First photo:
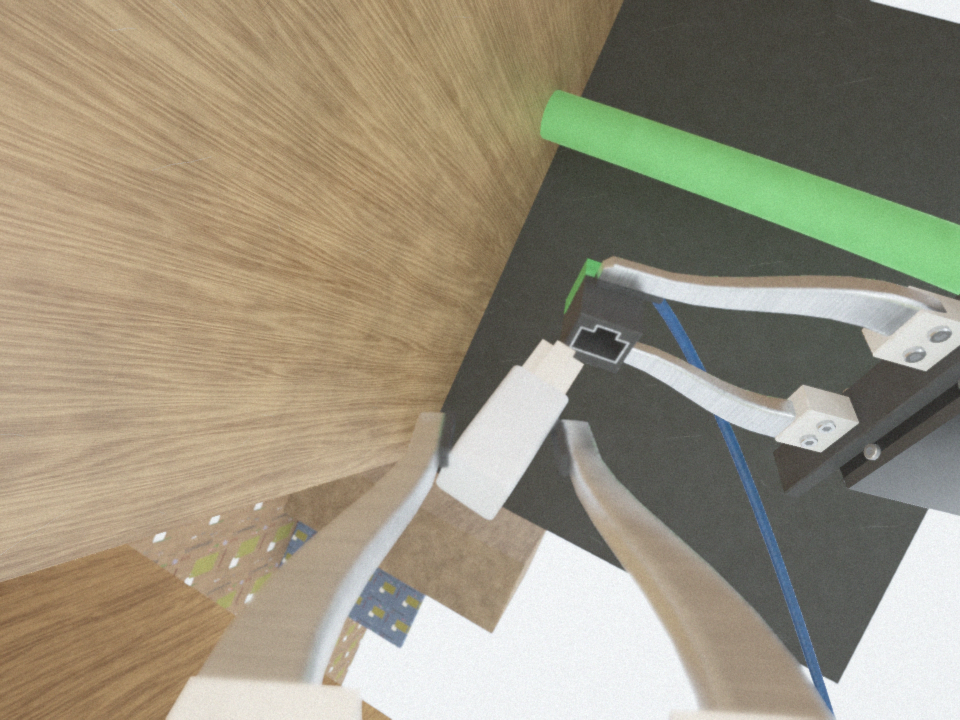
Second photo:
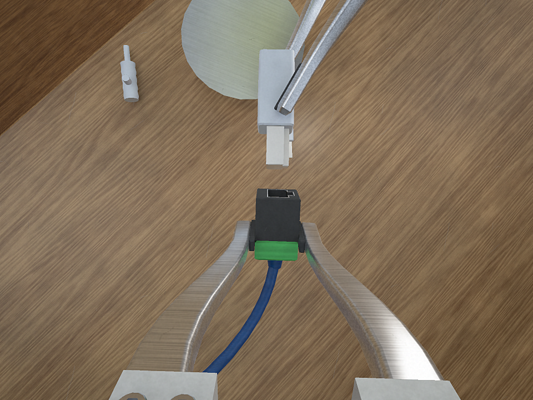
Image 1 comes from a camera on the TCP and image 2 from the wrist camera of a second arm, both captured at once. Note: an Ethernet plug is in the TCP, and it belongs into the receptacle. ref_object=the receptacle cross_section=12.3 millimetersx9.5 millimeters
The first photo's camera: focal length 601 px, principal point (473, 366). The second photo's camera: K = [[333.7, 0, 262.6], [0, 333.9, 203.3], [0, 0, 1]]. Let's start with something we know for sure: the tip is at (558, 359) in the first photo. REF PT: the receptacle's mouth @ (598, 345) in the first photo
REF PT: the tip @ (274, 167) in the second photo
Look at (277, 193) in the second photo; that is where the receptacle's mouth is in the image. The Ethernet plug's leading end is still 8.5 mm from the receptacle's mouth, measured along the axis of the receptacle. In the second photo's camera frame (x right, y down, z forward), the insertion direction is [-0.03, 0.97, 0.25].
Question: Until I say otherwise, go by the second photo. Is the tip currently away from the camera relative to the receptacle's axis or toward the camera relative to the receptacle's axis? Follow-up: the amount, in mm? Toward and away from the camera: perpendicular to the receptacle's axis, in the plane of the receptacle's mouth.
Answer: Away, 10 mm

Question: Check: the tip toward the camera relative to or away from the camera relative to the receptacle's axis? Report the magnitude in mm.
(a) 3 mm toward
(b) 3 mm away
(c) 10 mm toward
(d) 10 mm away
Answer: d

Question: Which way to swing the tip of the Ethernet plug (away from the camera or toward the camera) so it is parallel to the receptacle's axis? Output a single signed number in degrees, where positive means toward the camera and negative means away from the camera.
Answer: -18

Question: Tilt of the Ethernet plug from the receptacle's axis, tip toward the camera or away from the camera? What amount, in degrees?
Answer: Toward, 18°

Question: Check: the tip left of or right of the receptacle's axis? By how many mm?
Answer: Left, 2 mm

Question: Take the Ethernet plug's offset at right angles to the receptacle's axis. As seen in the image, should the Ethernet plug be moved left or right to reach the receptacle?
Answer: Right

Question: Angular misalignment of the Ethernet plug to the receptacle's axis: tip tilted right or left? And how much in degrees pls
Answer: Right, 1°
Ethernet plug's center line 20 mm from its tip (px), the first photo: (523, 410)
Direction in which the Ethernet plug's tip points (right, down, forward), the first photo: [0.49, -0.58, 0.65]
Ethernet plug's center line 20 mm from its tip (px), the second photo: (275, 117)
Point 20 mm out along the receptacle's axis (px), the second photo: (279, 139)
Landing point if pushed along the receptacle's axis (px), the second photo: (273, 188)
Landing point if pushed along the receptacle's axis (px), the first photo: (562, 336)

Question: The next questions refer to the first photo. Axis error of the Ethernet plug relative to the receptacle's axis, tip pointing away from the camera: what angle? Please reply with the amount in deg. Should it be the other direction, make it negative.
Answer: 5

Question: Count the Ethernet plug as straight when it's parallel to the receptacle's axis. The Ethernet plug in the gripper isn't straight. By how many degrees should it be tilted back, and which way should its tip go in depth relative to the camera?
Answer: 5°, tip toward the camera

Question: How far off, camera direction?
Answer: 2 mm too close to the camera.
